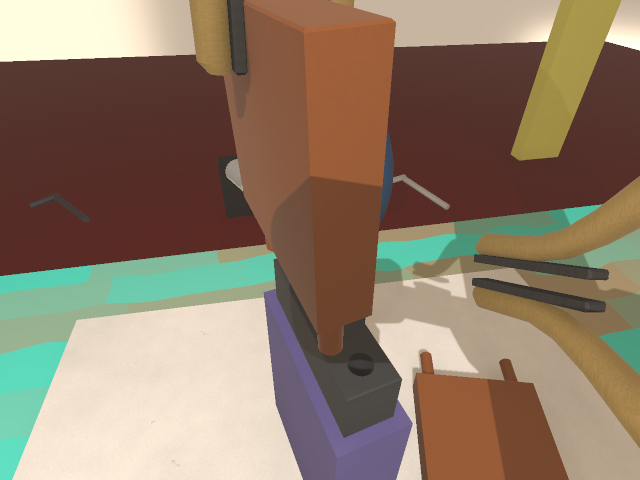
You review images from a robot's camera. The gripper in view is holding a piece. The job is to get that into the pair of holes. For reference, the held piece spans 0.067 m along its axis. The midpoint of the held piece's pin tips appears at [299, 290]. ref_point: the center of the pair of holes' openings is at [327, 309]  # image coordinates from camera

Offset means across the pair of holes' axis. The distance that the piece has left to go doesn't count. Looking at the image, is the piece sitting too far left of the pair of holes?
Yes
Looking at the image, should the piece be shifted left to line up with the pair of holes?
No
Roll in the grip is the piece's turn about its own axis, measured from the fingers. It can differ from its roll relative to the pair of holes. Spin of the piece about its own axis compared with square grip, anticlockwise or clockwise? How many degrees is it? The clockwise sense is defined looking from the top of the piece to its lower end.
0°
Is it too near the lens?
Yes
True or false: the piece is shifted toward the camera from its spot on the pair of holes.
True
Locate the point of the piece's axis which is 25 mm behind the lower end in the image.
[293, 212]
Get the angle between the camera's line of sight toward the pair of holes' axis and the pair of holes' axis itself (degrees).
43
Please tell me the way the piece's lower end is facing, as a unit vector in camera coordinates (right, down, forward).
[0.03, 0.79, 0.62]
